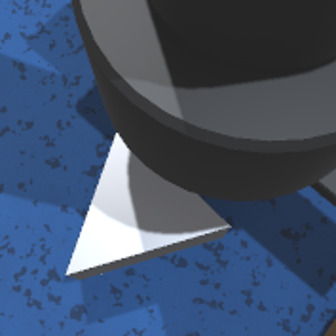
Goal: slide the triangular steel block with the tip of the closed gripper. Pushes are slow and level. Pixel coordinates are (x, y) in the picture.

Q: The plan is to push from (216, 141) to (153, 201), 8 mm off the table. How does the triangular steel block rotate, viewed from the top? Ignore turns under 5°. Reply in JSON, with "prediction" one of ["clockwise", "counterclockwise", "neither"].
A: {"prediction": "neither"}
